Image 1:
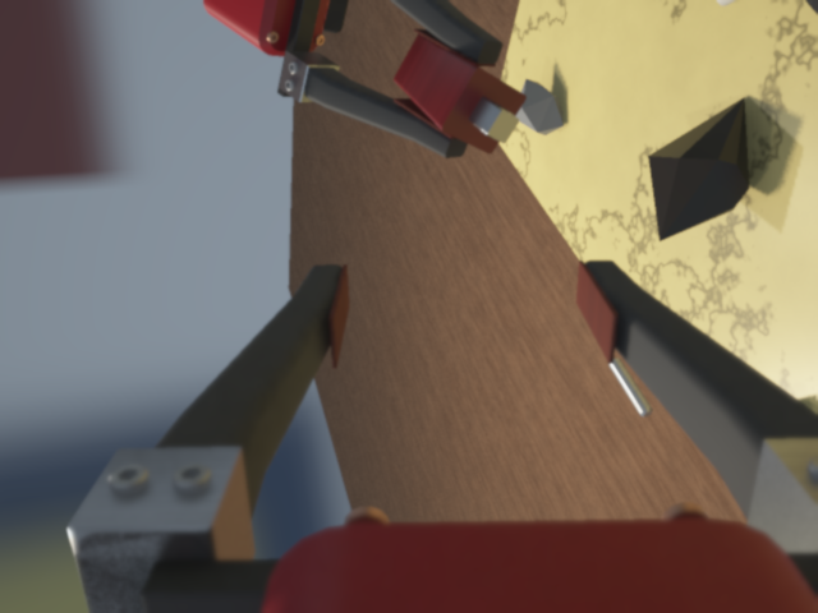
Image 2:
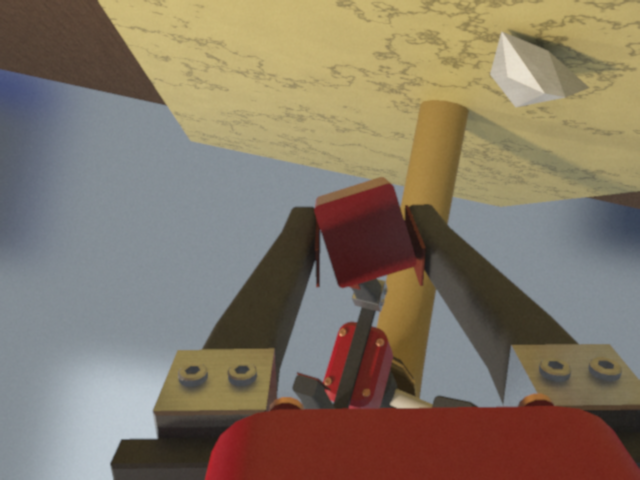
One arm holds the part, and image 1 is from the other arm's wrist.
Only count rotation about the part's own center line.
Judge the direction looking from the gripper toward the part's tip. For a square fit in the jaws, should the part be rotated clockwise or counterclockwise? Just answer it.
clockwise
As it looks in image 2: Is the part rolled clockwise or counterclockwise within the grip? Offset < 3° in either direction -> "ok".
counterclockwise
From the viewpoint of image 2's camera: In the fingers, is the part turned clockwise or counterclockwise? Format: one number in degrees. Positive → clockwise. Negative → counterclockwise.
-16
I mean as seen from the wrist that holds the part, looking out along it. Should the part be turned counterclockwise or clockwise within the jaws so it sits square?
clockwise
